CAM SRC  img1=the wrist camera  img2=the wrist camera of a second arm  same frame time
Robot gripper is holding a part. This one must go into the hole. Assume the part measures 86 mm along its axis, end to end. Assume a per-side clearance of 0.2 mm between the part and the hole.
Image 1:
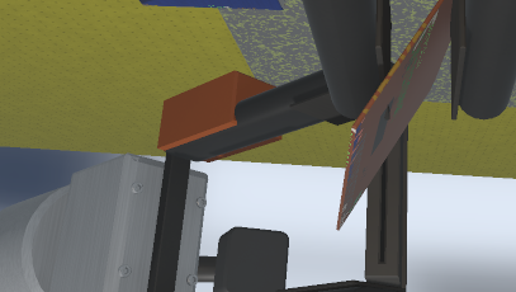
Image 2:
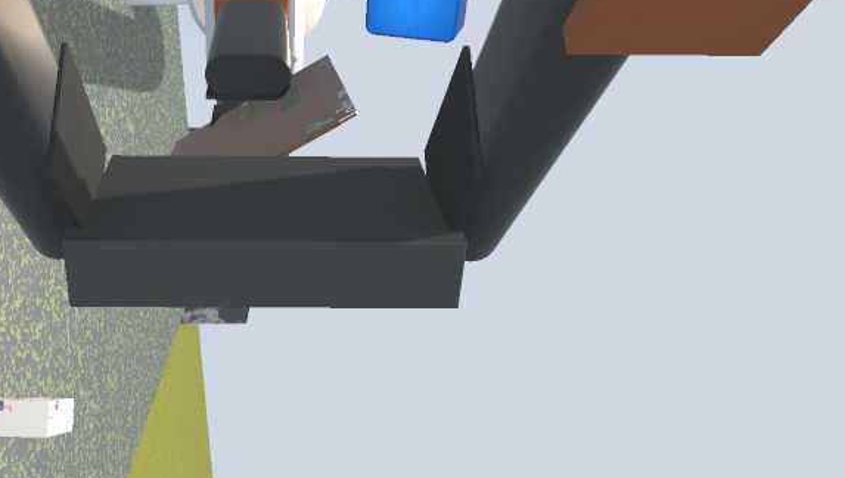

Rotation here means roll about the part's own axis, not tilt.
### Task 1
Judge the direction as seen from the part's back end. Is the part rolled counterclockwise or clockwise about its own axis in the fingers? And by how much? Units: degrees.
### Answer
30 degrees clockwise
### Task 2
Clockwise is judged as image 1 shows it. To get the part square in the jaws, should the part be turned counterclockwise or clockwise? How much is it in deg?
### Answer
30 degrees counterclockwise
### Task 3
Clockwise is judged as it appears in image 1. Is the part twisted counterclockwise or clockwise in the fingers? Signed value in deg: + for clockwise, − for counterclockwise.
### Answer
+30
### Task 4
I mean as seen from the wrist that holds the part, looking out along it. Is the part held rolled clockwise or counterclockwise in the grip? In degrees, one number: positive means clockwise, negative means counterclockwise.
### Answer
+30
